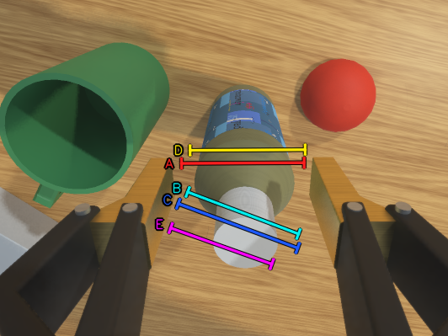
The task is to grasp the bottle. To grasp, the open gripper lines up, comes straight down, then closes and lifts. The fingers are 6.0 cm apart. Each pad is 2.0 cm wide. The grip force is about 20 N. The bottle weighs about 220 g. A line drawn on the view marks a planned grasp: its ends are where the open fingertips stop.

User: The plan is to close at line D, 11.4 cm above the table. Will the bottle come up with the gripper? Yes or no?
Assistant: No
